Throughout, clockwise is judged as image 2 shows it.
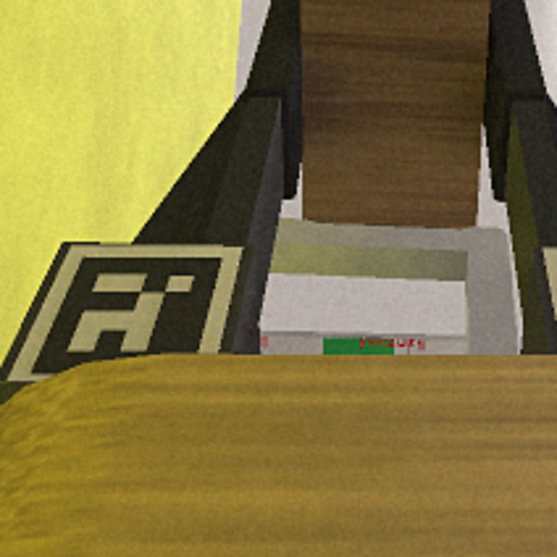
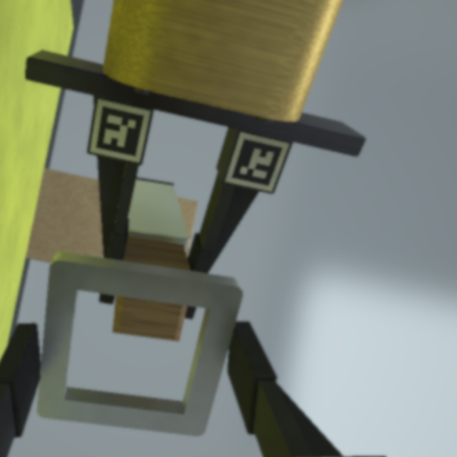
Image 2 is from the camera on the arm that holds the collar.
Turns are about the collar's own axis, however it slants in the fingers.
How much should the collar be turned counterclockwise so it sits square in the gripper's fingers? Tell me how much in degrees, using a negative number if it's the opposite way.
+9
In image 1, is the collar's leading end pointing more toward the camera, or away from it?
Toward
